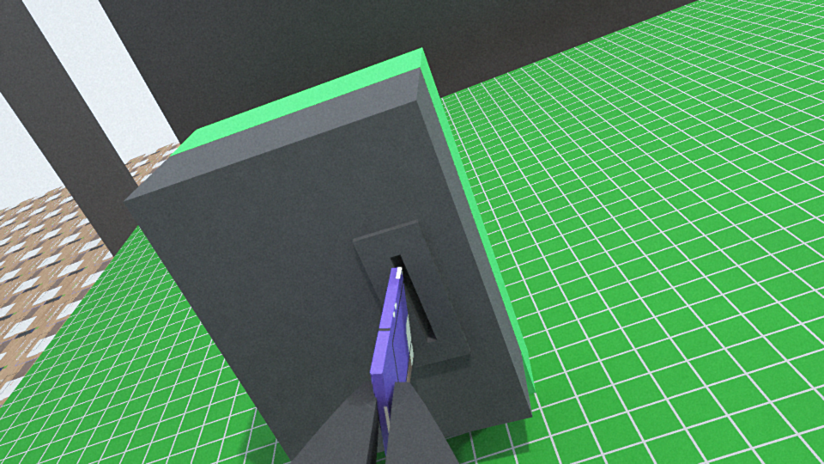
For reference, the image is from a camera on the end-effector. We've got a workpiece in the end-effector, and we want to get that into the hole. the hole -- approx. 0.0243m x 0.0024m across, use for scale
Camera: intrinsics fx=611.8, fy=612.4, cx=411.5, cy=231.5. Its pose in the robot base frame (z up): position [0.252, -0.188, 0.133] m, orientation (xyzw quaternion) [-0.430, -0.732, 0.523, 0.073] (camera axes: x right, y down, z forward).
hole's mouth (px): (414, 300)
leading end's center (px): (403, 312)
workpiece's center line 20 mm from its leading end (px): (392, 376)
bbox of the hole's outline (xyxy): [389, 254, 437, 343]
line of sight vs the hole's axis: 35.3°
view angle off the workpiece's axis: 38.0°
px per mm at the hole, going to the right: 4.5
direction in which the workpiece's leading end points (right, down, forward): [0.09, -0.50, 0.86]
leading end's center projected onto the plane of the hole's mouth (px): (403, 308)
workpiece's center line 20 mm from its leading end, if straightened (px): (397, 374)

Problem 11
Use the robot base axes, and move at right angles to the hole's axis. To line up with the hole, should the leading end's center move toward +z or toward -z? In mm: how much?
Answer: 1.2 mm +z

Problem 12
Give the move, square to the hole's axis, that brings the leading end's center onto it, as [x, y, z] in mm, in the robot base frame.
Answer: [-1.9, 2.4, 1.2]

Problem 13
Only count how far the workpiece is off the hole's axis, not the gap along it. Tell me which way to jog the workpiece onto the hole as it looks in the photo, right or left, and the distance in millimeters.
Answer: Right, 2.3 millimeters

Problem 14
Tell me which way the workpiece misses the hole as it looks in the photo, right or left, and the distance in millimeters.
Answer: Left, 2.3 millimeters

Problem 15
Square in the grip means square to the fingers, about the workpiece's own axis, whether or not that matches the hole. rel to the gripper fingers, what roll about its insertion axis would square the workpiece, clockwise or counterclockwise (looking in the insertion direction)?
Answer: clockwise

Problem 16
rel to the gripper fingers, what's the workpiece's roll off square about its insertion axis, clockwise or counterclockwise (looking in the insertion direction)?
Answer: counterclockwise

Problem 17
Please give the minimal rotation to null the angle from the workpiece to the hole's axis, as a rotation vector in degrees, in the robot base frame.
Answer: [0, 0, 3]

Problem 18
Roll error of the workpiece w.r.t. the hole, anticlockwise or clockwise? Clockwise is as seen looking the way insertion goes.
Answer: clockwise

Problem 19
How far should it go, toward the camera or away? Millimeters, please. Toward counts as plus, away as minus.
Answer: +2.3 mm

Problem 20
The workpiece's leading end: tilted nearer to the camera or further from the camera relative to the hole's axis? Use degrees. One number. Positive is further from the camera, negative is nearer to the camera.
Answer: -1.4
